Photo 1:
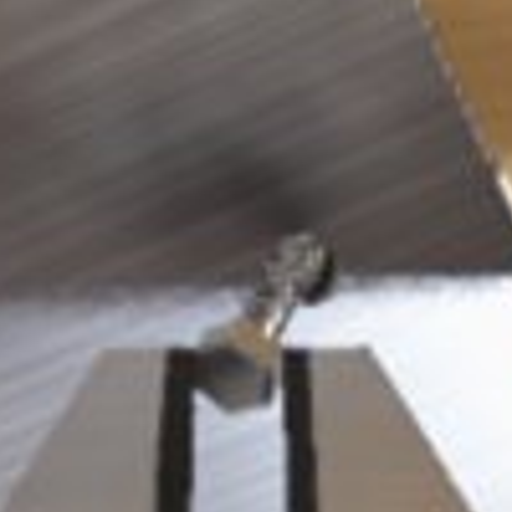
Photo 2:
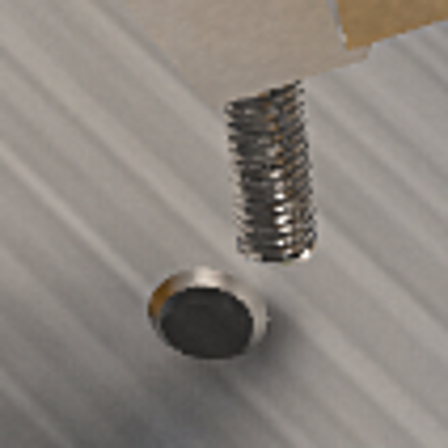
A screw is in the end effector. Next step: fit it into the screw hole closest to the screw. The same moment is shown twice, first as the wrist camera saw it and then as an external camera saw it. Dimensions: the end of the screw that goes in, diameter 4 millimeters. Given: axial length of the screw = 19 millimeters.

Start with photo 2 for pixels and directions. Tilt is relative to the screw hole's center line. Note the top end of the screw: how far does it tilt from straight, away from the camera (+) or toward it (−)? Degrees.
16°

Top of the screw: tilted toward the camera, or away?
Away

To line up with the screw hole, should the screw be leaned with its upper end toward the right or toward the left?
Its upper end should be leaned toward the right.

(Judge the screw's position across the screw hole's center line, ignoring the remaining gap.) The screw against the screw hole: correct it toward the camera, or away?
toward the camera

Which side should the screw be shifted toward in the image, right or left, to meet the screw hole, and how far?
Left, 3 mm

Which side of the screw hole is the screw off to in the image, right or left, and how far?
Right, 3 mm
